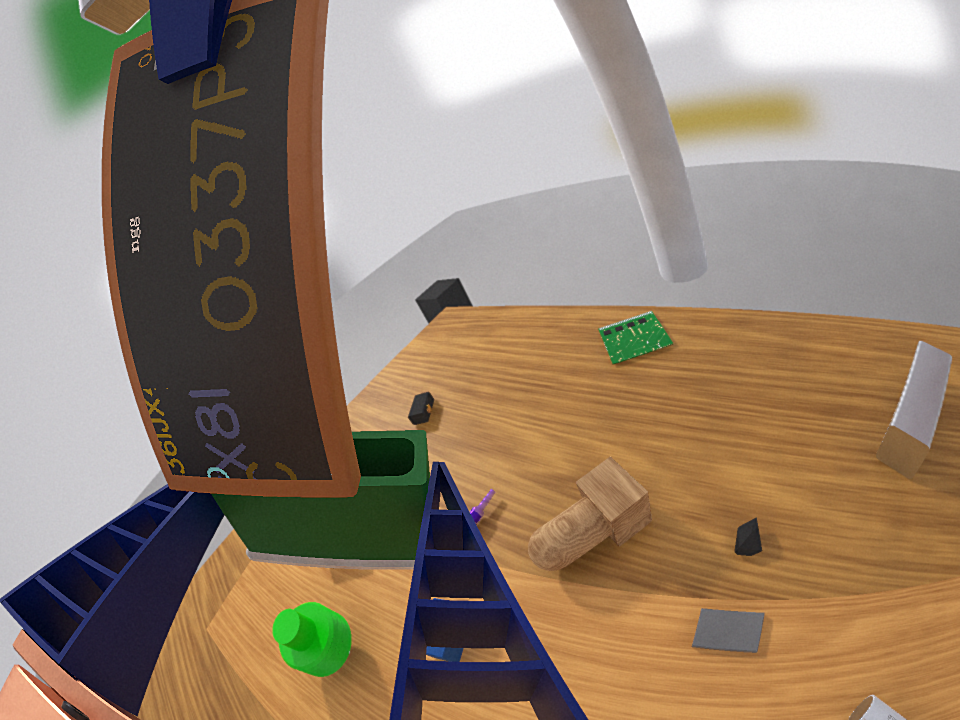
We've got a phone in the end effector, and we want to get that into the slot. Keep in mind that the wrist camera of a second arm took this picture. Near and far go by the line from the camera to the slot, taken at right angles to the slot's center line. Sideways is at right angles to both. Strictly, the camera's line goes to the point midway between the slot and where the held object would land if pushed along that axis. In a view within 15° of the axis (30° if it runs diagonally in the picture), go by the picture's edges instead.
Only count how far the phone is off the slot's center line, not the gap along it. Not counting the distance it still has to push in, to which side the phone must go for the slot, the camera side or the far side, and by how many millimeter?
To the far side, 8.7 mm.

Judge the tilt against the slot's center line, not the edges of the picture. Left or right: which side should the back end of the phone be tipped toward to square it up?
Left

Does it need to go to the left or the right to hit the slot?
right

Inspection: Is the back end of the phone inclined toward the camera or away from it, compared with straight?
The back end is inclined 10° away from the camera.

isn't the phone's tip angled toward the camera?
yes

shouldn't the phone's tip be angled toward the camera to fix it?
no
